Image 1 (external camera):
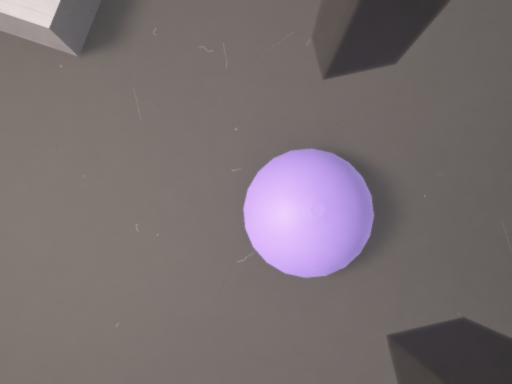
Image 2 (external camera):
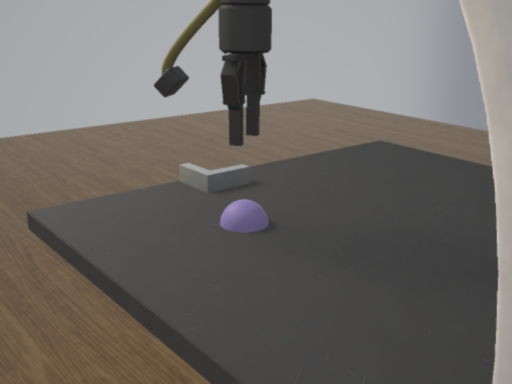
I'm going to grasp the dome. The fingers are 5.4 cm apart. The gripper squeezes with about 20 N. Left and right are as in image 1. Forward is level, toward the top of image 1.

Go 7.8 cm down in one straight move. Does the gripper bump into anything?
No.
